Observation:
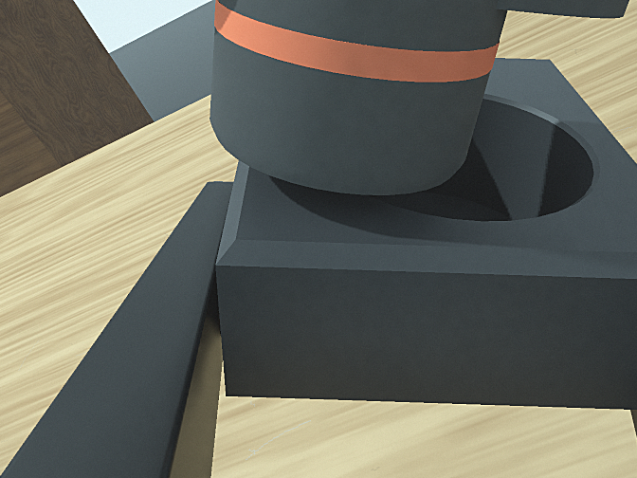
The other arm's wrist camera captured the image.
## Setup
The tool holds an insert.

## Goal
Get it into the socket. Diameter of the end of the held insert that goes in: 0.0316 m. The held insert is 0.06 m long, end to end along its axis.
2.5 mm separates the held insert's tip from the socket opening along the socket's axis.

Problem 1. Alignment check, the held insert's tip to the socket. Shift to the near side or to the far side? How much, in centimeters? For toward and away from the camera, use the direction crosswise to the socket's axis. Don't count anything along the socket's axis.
Far side, 0.77 cm
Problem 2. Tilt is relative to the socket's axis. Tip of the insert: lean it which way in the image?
Right
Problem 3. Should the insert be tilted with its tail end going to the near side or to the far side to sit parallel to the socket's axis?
Near side
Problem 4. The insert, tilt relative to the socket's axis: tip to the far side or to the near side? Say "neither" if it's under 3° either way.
Near side
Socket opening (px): (452, 142)
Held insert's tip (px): (336, 140)
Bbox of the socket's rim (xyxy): [320, 88, 594, 217]
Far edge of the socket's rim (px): (451, 90)
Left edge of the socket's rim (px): (320, 128)
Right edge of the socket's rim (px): (592, 156)
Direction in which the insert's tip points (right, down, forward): [-0.13, 0.86, 0.50]
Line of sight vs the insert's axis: 69°
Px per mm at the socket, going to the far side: 3.4
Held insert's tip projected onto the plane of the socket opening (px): (335, 157)
